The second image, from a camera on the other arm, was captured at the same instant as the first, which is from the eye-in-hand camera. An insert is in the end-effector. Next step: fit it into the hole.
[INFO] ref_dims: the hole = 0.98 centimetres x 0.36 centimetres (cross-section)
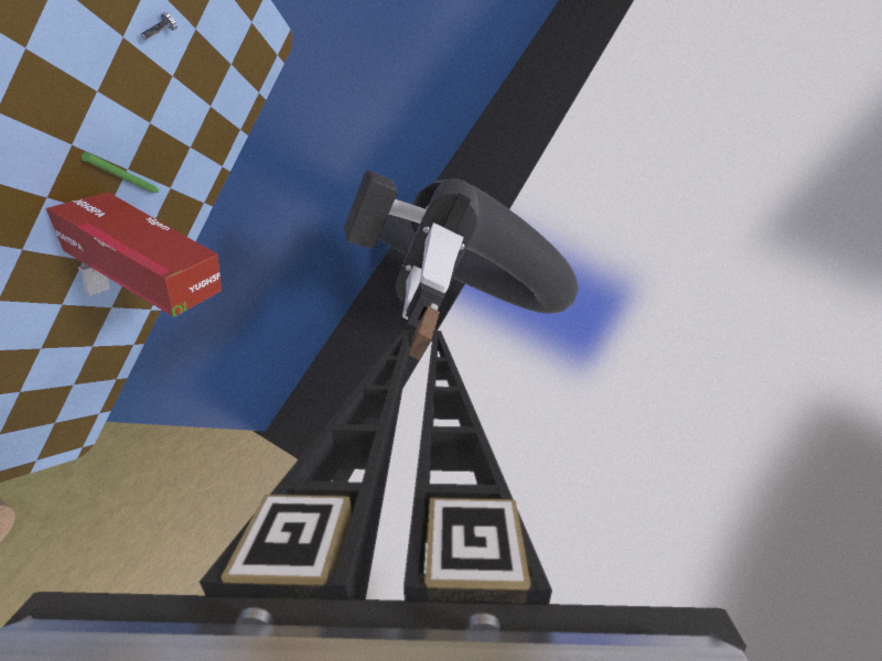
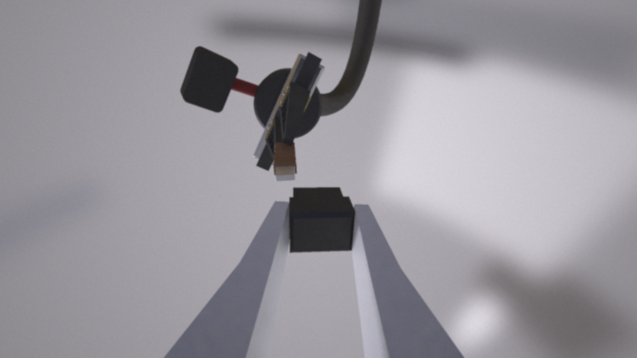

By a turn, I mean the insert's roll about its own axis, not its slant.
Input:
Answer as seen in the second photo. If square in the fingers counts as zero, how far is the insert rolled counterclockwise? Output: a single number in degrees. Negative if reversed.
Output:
+29
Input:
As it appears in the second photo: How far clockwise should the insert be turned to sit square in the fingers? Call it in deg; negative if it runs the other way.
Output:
+29
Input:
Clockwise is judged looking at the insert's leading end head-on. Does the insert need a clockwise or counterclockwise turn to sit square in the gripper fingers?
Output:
clockwise
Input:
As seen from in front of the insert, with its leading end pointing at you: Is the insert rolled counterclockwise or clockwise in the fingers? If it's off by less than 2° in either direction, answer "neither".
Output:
counterclockwise
